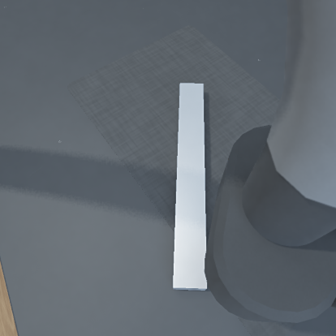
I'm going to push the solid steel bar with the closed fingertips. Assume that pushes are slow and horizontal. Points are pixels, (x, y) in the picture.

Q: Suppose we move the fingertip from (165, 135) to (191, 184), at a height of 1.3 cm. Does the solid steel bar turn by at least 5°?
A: No.
